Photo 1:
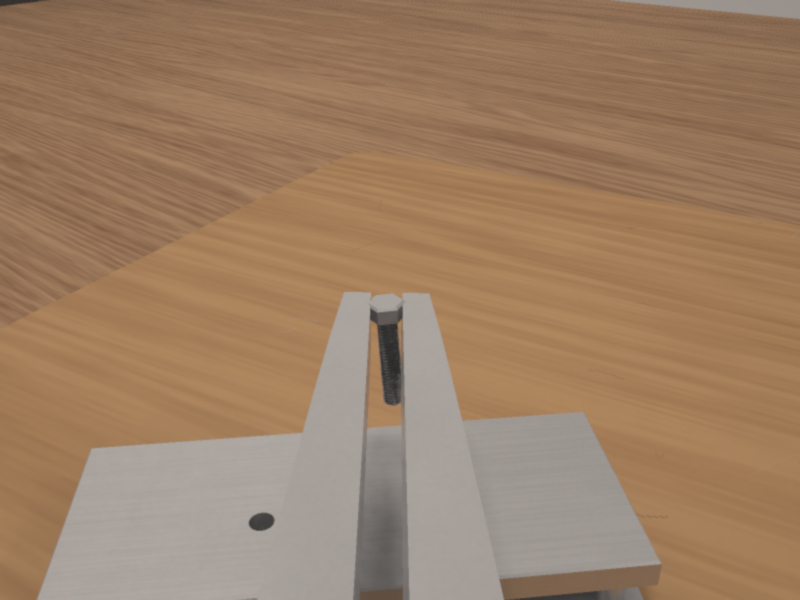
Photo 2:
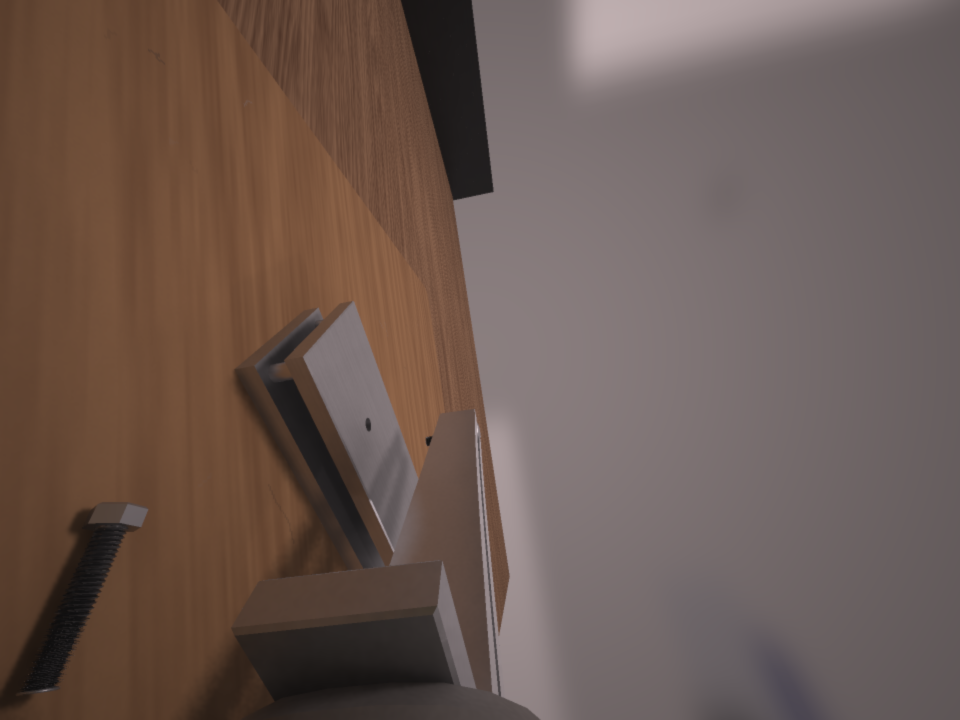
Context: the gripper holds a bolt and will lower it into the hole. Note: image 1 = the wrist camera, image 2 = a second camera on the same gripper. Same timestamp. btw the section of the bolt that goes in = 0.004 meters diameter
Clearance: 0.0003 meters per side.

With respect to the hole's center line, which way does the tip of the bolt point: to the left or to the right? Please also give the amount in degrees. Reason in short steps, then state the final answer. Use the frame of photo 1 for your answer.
Tip at (393, 400)
20 mm back along its center line: (386, 310)
If it were straight, that would be at (391, 310)
The difference has a component of 5.5 px to the left
At about 5.45 px/mm, that's 5.5 / 5.45 = 1.0 mm
Its rear end leans asin(1.0 / 20) = 3° that way, so its tip points to the right
Answer: 3° right
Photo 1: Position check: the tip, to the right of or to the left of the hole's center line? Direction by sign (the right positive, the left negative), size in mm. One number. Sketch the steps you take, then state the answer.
Tip at (393, 400), hole at (261, 521)
Gap along the axis ≈ 11.3 mm
Pushed straight in, it lands at (394, 446)
Its miss has a component of 136.7 px to the right
Scale that way ≈ 5.3 px/mm
Offset = 136.7 / 5.3 = 25.8 mm
Answer: +25.8
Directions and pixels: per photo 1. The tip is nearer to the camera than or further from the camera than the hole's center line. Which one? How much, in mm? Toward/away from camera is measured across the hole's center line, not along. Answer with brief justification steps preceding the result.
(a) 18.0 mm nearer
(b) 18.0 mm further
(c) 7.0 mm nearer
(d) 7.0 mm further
Photo 1: tip at (393, 400), hole at (261, 521)
Photo 2: tip at (426, 441), hole at (368, 424)
Let g be the gap along the axis, d the offset away from photo 1's camera, and s the offset to the right in photo 1
s ≈ 25.8 mm
In photo 1 it looks 18.4 mm out along the axis: 0.74 g + 0.67 d - 0.08 s = 18.4
In photo 2 it looks 10.7 mm across the axis (down is positive): -0.58 d + 0.82 s = 10.7
Solving: g = 11.3 mm, d = 18.0 mm
Answer: b
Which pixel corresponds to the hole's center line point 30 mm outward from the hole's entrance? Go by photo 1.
(244, 381)
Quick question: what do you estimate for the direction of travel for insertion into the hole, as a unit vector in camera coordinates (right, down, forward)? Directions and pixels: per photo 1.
[0.01, 0.88, 0.47]
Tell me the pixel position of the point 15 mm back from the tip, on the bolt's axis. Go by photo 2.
(462, 434)
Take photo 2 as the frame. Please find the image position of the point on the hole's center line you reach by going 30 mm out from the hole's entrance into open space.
(456, 409)
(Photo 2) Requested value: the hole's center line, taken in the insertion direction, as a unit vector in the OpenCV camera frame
[-0.98, 0.18, 0.07]
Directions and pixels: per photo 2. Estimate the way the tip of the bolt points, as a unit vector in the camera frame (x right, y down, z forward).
[-0.97, 0.22, 0.09]
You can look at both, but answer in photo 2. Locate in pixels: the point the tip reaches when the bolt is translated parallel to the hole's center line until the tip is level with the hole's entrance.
(399, 446)
